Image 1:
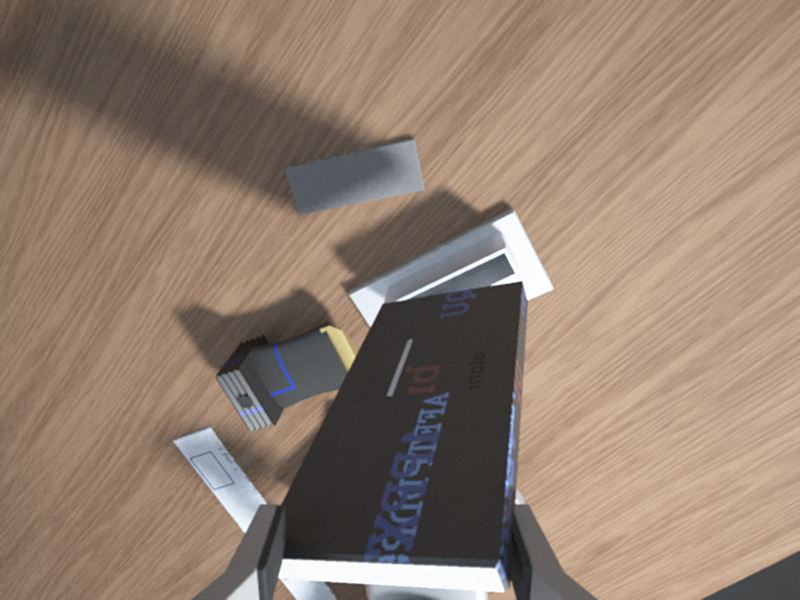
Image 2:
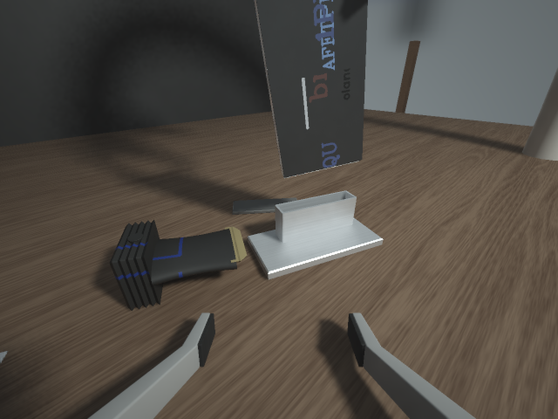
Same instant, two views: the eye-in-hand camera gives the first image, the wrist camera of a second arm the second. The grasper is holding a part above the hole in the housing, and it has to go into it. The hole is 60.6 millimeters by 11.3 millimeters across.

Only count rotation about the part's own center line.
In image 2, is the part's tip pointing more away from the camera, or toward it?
Away

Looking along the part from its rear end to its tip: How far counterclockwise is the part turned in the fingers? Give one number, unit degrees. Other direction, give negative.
19.1
